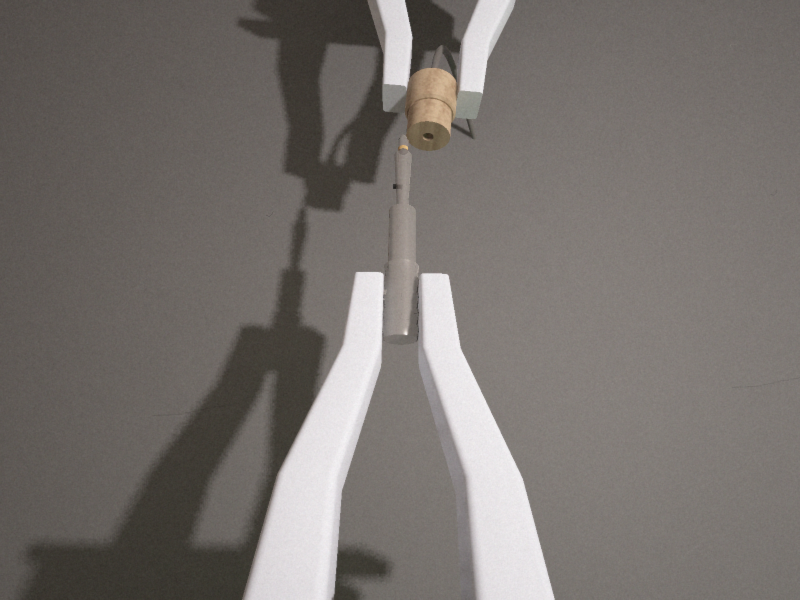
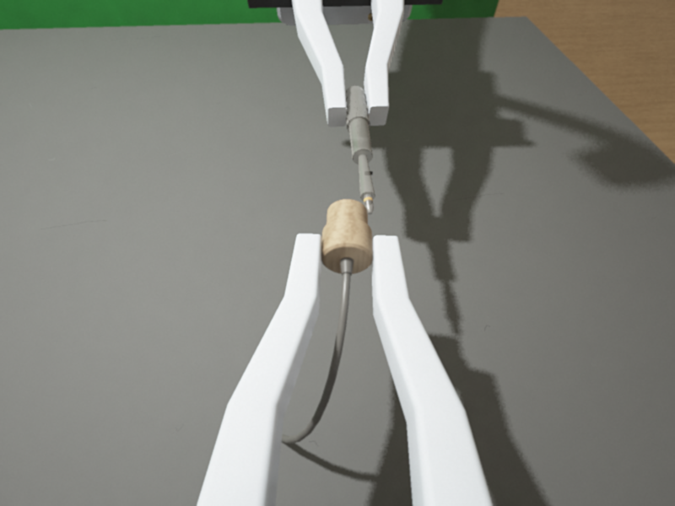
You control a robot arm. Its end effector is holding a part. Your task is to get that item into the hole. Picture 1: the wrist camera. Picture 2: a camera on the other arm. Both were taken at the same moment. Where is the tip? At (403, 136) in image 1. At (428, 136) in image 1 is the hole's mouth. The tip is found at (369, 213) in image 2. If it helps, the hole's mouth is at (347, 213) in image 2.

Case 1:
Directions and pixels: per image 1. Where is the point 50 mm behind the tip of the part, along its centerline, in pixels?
(401, 253)

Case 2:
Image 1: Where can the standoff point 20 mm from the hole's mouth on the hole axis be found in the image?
(424, 182)

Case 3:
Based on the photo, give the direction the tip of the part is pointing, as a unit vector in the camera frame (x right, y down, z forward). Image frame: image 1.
[0.01, -0.93, 0.37]

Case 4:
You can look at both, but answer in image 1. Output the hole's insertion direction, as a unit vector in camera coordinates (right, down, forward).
[0.09, -0.94, 0.32]

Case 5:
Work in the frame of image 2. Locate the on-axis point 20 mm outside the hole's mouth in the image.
(347, 180)

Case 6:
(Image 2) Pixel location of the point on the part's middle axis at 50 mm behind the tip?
(359, 133)

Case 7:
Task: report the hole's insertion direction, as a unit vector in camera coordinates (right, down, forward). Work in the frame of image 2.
[-0.02, 0.80, -0.59]

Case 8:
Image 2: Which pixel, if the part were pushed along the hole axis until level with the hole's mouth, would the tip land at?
(370, 214)

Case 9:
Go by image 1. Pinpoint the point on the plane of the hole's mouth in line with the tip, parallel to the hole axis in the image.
(403, 134)

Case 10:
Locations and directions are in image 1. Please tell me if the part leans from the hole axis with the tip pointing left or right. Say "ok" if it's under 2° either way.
Left

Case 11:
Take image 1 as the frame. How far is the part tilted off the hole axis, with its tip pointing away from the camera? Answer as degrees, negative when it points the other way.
+3.2

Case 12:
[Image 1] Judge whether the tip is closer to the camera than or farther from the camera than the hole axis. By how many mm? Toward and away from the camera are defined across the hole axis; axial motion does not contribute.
Farther, 0.3 mm

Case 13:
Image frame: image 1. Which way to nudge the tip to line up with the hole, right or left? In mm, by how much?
Right, 9.3 mm
